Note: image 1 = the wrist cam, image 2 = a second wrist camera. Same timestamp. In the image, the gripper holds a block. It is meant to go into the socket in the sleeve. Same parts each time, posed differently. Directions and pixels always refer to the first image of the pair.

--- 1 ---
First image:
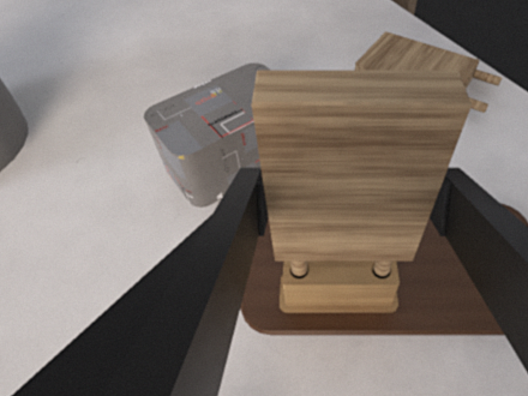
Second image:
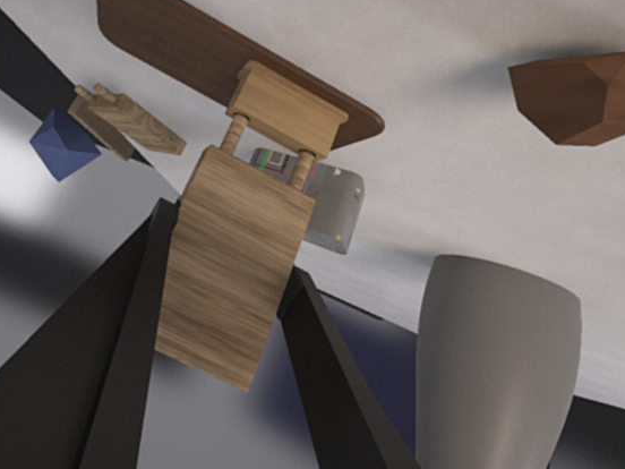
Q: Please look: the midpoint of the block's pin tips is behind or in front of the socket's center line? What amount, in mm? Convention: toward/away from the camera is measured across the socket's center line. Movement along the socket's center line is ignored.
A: 0 mm
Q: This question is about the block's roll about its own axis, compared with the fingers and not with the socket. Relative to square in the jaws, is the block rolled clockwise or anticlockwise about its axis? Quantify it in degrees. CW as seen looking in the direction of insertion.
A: 0°
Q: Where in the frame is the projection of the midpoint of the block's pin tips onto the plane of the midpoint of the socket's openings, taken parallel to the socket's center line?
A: (340, 269)
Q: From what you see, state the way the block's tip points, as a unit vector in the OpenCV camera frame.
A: [0.00, 0.67, 0.74]

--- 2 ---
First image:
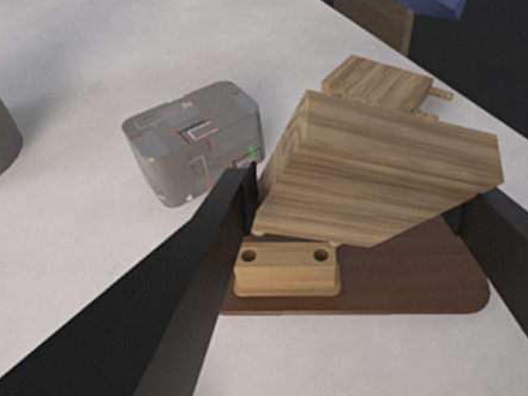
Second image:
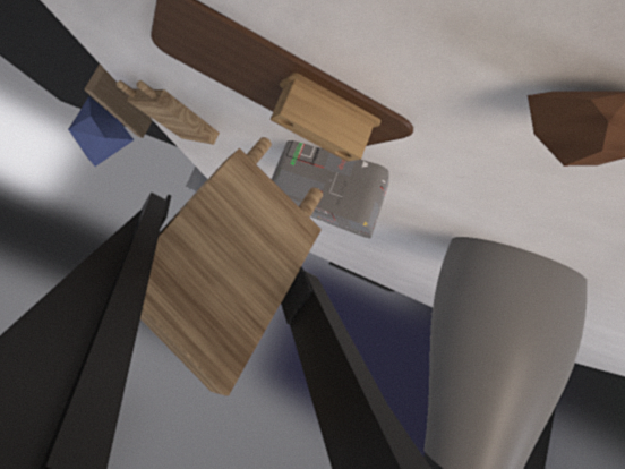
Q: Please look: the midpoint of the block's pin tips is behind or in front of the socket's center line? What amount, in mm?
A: In front, 2 mm
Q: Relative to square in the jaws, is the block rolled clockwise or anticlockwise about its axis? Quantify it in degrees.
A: Clockwise, 3°
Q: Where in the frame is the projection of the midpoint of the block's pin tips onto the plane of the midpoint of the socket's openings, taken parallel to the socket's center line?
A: (299, 258)
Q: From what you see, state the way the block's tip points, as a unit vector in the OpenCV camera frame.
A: [-0.31, 0.40, 0.86]

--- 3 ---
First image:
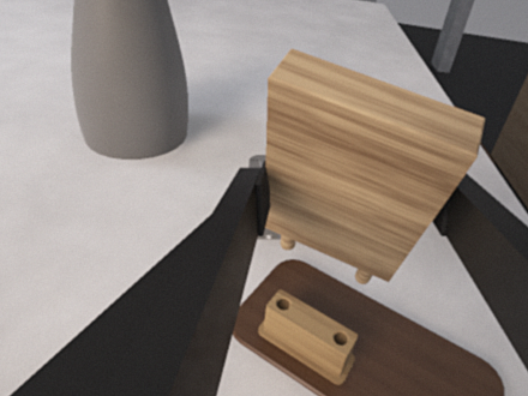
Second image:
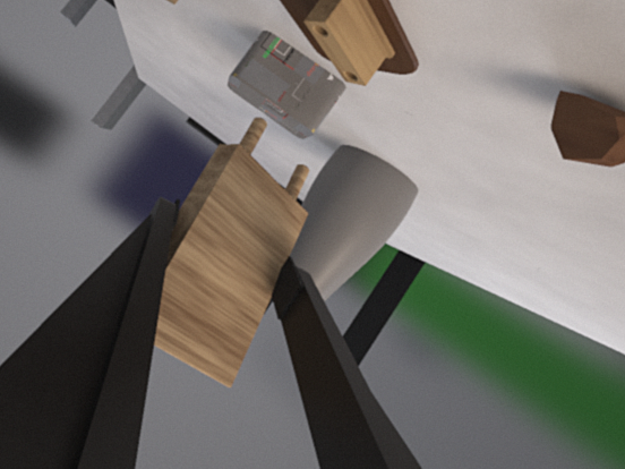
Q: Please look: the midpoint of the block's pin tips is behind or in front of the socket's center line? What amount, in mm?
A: In front, 6 mm
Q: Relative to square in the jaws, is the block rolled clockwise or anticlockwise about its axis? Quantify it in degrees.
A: Clockwise, 23°
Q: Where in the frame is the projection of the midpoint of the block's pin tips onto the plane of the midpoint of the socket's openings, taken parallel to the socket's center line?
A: (307, 334)
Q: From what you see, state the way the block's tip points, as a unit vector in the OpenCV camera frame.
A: [-0.11, 0.60, 0.79]

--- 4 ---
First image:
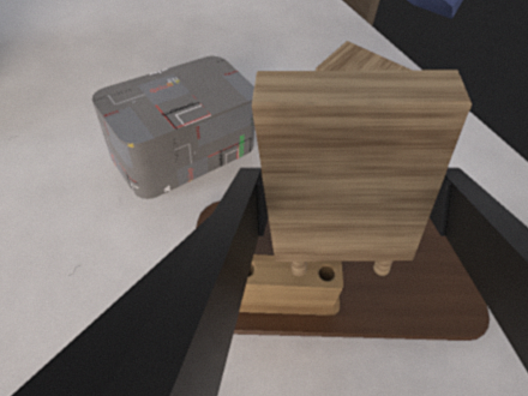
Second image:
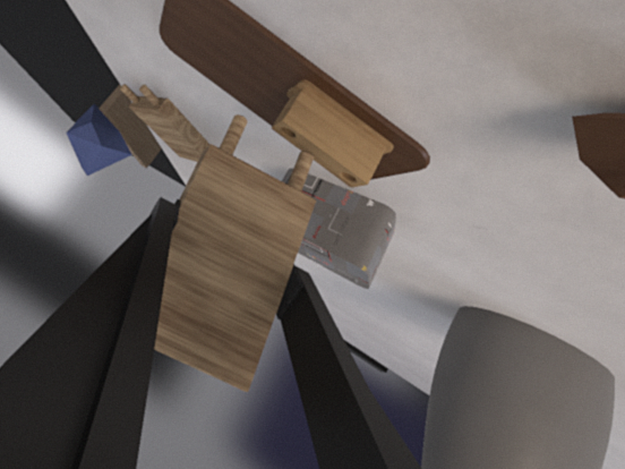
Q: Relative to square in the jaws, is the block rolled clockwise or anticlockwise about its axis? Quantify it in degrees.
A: Anticlockwise, 1°
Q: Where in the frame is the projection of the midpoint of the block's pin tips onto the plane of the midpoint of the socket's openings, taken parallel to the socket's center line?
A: (337, 275)
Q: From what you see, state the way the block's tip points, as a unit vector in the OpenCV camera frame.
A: [0.00, 0.67, 0.74]

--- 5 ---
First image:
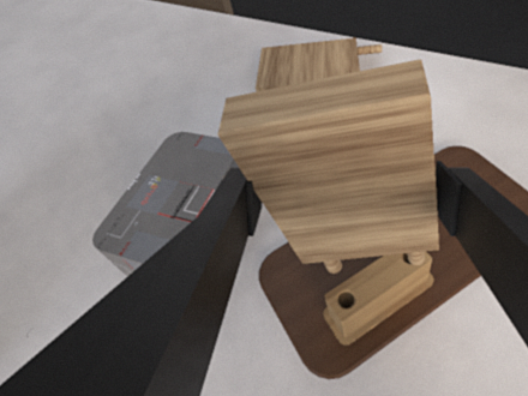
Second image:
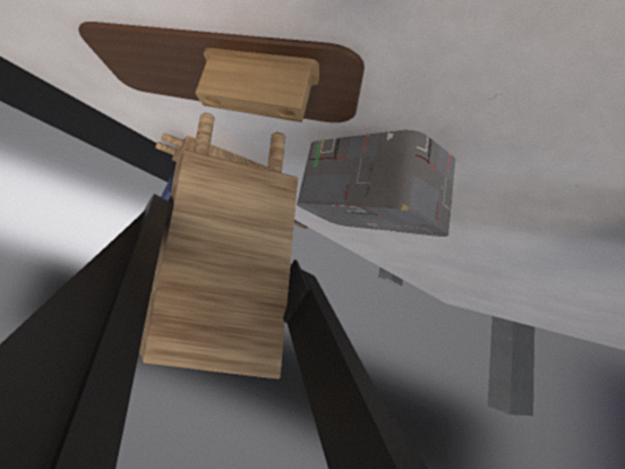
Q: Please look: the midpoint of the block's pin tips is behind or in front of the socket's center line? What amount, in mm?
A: Behind, 2 mm
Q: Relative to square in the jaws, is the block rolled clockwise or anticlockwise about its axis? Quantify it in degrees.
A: Clockwise, 1°
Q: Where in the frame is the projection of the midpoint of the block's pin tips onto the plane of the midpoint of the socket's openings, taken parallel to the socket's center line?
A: (374, 270)
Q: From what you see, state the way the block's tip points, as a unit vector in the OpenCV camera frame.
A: [0.26, 0.61, 0.75]

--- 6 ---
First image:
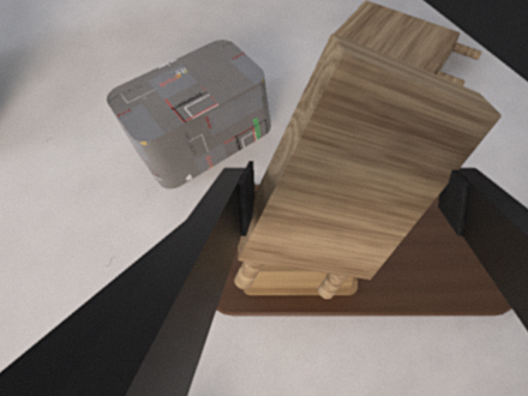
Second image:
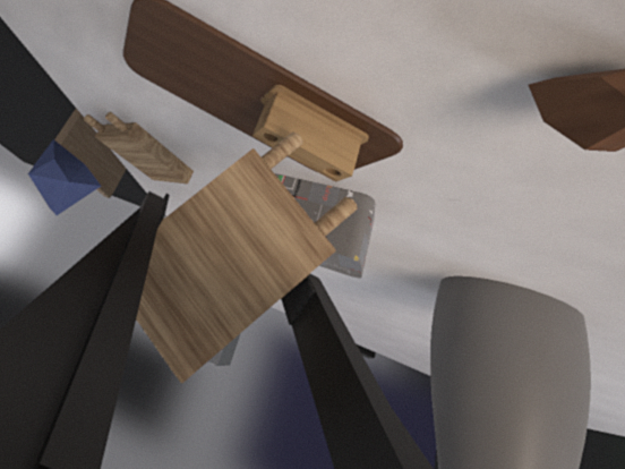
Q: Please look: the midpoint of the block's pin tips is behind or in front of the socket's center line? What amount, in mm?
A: In front, 12 mm
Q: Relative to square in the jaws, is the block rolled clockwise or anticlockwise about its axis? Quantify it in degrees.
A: Anticlockwise, 11°
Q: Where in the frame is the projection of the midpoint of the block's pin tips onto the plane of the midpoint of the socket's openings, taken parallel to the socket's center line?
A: (286, 295)
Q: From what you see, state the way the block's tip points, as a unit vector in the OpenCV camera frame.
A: [-0.42, 0.76, 0.51]
